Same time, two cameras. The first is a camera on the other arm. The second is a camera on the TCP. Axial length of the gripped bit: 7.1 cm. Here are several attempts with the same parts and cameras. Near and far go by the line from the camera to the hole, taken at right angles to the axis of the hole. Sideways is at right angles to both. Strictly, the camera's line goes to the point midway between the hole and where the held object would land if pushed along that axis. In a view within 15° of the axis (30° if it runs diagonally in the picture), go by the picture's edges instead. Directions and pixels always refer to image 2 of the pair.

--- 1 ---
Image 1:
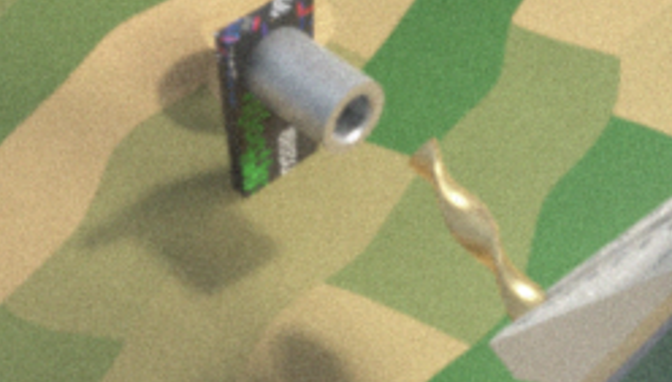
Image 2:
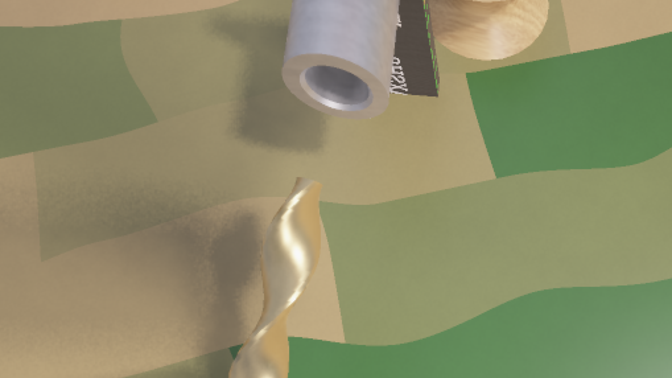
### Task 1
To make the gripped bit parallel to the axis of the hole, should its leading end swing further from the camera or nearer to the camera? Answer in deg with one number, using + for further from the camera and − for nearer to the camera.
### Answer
18
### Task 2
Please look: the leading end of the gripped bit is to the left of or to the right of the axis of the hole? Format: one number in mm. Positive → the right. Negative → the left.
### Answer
-2.2
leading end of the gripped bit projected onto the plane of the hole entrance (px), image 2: (324, 71)

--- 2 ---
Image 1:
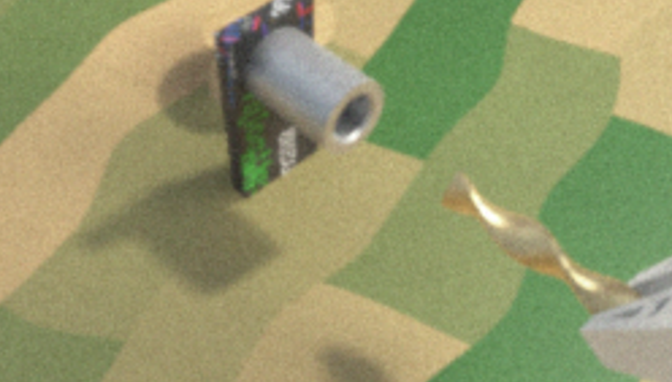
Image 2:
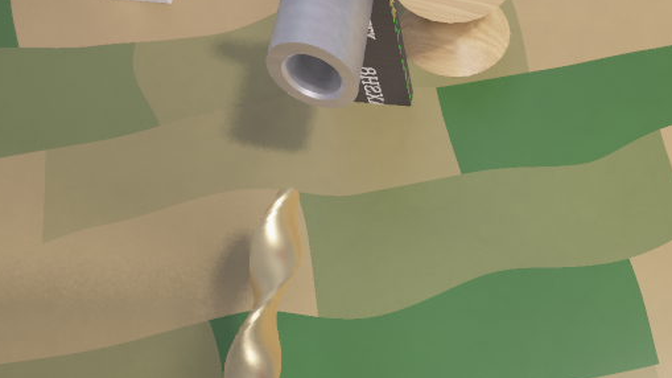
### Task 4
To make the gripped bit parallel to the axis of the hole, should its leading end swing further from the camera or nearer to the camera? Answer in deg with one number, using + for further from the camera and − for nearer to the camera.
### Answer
0
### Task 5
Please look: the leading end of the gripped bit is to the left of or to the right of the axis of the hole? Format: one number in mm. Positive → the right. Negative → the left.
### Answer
-0.3
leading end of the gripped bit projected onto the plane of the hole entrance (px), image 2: (312, 77)
